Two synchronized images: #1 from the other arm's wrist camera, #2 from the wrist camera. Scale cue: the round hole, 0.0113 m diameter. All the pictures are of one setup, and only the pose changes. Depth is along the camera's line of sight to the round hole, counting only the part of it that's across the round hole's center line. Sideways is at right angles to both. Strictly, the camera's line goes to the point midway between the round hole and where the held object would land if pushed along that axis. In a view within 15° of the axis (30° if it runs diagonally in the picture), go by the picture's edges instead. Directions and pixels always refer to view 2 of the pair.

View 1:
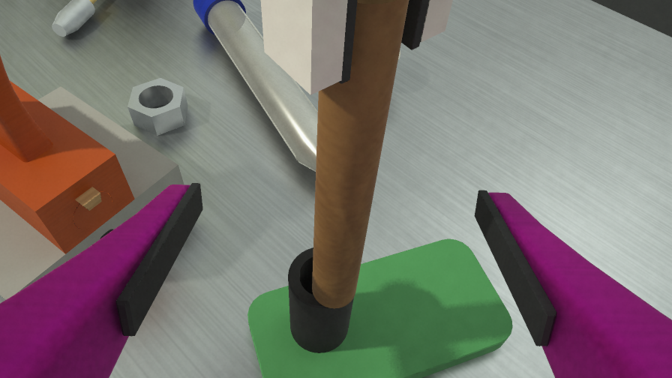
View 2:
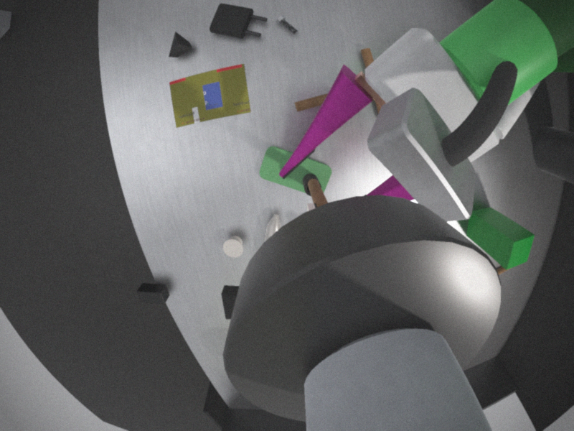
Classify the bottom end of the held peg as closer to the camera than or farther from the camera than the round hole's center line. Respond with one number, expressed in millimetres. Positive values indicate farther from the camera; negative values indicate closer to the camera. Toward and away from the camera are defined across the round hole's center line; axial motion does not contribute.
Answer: -4.1

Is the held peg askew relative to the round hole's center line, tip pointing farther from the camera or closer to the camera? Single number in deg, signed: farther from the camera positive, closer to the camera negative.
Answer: 0

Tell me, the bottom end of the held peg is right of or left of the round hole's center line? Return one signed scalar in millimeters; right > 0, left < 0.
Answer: 1.7

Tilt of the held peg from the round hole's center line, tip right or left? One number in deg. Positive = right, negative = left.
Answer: 0
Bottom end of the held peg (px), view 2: (313, 184)
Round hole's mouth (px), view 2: (312, 188)

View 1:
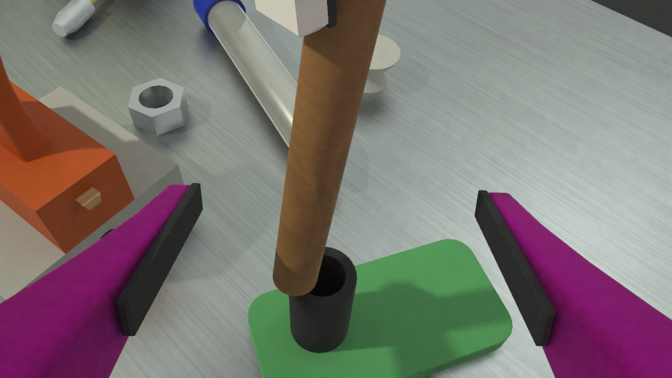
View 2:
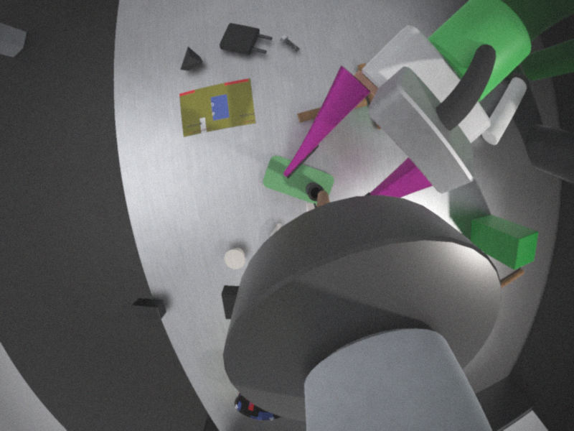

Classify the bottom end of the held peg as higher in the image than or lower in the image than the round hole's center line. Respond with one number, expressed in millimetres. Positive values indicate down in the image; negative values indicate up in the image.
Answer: 2.5

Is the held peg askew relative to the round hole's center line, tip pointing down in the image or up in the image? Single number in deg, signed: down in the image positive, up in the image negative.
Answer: 0

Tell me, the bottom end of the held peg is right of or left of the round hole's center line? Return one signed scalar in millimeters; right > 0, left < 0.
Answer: 6.4

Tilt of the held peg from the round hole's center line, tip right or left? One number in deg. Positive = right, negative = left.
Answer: 8
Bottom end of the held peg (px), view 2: (323, 196)
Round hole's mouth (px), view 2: (316, 193)

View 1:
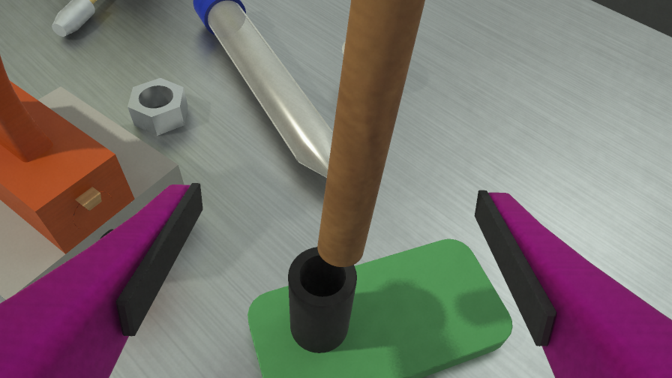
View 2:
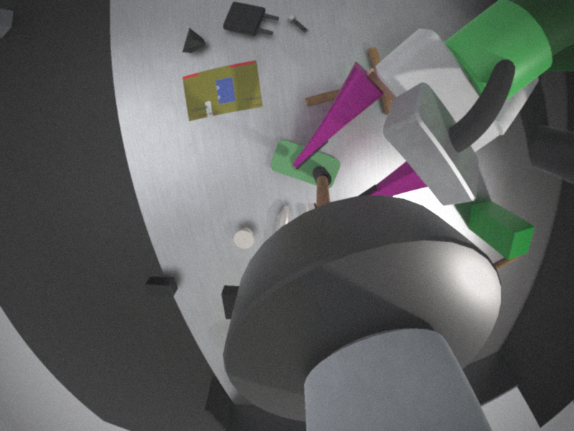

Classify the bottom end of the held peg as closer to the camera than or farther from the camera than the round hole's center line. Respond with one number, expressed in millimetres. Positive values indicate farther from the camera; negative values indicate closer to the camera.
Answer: -3.3

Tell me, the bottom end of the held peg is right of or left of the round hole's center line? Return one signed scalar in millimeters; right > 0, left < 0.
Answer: -1.6

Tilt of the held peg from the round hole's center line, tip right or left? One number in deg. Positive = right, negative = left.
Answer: 7
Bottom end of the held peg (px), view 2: (322, 180)
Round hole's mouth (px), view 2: (323, 179)

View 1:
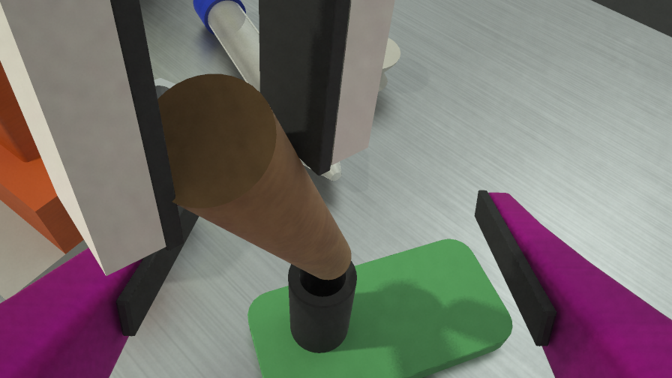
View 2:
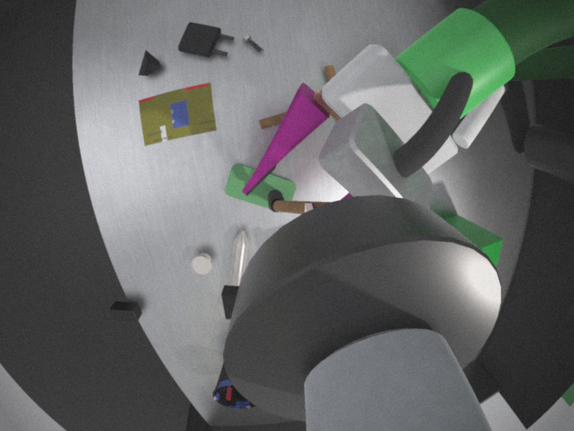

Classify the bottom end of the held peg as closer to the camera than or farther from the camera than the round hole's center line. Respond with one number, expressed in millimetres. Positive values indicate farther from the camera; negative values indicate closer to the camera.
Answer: -1.5

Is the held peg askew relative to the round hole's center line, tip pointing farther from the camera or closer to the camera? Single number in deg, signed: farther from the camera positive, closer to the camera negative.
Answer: 8

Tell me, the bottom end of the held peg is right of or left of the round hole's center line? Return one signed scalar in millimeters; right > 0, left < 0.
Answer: 0.6

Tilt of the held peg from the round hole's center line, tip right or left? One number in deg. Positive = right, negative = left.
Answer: -24
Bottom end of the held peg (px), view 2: (278, 206)
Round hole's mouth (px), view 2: (276, 204)

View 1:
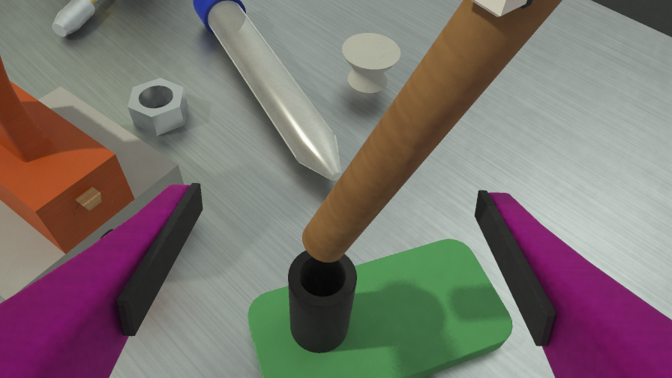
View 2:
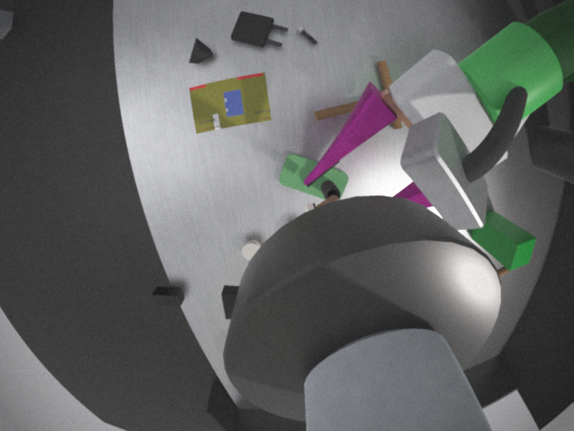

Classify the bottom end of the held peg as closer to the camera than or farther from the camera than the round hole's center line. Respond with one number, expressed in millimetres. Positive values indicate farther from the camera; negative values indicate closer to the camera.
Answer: 0.7

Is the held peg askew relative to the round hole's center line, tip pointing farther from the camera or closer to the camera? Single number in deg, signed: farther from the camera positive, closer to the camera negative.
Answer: 19

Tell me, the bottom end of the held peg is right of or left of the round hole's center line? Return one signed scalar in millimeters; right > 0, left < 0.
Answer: -1.6

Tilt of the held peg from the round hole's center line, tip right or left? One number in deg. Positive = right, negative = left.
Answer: 7
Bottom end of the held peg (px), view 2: (333, 200)
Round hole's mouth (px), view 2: (332, 195)

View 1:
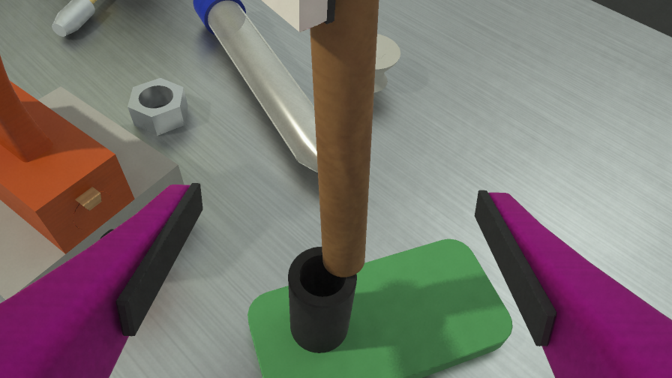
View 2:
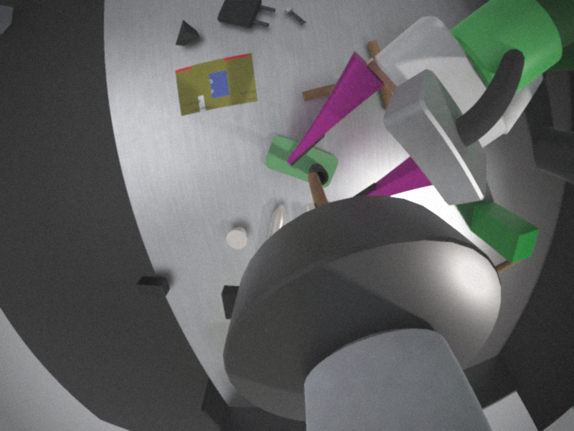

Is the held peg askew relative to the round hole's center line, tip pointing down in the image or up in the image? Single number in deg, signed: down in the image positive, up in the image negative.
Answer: -5

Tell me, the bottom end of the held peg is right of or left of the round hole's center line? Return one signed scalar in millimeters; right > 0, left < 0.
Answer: -6.7

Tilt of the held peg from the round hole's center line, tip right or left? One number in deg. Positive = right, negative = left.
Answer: 0
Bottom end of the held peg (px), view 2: (313, 177)
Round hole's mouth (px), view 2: (320, 177)
